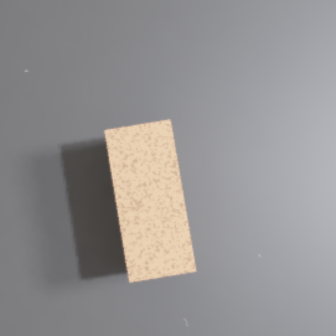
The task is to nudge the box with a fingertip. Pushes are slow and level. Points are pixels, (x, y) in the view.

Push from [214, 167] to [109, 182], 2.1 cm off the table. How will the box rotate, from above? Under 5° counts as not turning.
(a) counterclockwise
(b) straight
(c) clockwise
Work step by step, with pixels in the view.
In the view, it goes mostly left.
The center of mass is at [147, 201].
The push's line passes above the center of mass.
Pushing left, above the center of mass, turns it counterclockwise.
Answer: a
